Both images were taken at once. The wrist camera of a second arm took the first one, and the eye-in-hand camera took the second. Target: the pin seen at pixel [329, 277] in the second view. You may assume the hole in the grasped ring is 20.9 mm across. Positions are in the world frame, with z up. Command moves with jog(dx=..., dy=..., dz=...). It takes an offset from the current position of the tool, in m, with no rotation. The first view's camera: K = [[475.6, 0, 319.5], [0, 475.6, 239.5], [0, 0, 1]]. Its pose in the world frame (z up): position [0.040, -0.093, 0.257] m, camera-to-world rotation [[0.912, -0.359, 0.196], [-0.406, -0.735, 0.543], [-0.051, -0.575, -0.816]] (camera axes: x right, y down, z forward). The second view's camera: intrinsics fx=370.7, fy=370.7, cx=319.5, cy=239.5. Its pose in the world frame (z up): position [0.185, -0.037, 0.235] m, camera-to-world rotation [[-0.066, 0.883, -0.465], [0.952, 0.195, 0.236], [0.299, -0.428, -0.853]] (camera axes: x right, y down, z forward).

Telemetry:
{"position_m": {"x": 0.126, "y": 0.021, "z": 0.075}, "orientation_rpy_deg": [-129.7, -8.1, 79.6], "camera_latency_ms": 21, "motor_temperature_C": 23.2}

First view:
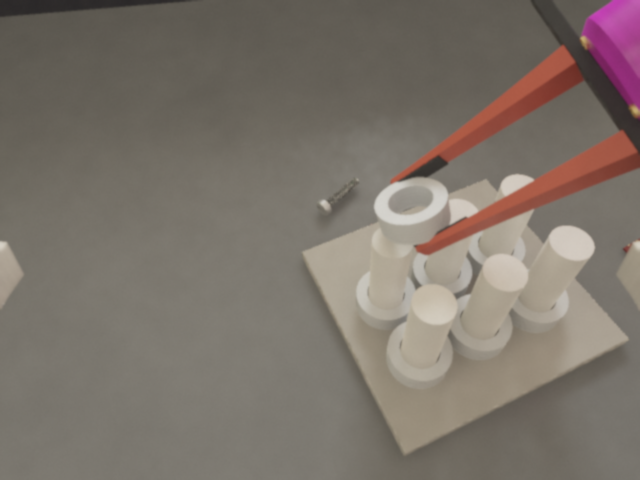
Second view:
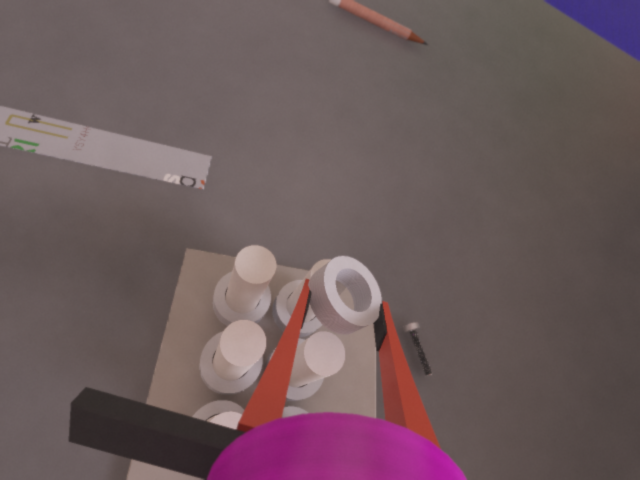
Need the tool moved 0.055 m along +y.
jog(dx=0.000, dy=0.055, dz=0.000)
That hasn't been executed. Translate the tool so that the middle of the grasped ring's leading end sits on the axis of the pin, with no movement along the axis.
jog(dx=-0.013, dy=-0.002, dz=0.000)
